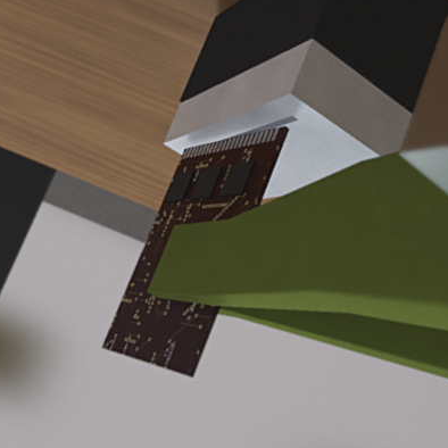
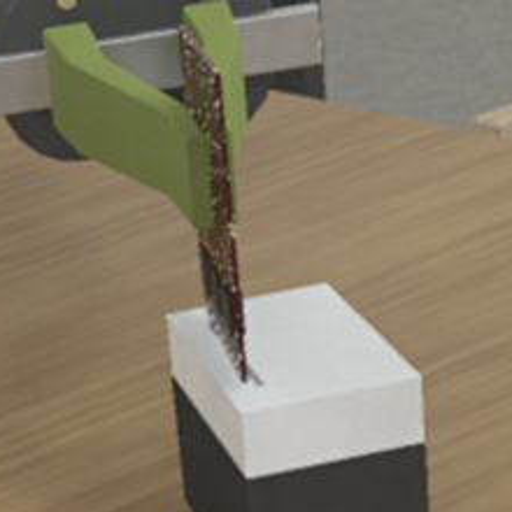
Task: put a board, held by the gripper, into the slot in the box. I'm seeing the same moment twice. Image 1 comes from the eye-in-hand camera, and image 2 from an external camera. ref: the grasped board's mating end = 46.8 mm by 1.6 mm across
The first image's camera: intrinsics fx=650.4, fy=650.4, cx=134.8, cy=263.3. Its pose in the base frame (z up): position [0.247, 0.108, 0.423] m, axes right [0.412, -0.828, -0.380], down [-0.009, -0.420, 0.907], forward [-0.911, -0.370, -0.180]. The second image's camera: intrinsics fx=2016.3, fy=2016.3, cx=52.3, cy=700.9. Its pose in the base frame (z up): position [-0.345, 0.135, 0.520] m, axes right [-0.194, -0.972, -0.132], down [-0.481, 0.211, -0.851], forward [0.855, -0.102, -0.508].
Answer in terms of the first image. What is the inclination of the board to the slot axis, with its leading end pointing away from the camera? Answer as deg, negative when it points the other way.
0
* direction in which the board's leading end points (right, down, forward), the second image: [0.13, 0.85, 0.51]
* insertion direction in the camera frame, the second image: [0.13, 0.85, 0.51]
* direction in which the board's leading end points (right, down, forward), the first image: [0.38, -0.91, 0.18]
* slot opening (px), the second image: (233, 351)
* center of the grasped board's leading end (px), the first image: (231, 139)
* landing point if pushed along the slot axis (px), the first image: (234, 133)
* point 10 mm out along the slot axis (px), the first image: (230, 166)

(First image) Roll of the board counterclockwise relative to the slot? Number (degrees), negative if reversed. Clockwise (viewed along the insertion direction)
-5

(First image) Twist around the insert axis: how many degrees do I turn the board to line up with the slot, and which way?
5°, counterclockwise
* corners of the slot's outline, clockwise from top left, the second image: (202, 319), (211, 317), (266, 385), (257, 387)
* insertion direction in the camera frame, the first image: [0.38, -0.91, 0.18]
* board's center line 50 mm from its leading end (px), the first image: (167, 298)
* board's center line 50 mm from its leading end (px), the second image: (206, 133)
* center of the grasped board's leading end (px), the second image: (226, 347)
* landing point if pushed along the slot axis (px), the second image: (227, 355)
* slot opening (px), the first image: (243, 135)

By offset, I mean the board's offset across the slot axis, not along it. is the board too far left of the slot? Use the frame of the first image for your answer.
yes

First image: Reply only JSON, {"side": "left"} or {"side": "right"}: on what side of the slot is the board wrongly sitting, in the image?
{"side": "left"}
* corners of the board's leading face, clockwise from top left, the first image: (185, 148), (284, 125), (288, 128), (189, 150)
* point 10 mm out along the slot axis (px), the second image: (229, 310)

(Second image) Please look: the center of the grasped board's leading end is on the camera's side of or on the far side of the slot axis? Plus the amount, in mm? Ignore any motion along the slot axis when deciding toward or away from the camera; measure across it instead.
camera's side, 2 mm

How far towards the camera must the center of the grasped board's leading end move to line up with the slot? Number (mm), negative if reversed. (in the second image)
-2
